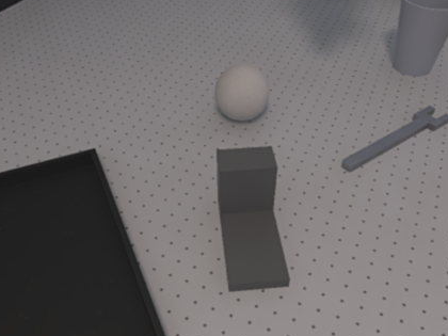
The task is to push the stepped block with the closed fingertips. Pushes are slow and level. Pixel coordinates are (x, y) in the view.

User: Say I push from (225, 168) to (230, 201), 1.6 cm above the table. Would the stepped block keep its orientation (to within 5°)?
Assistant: No
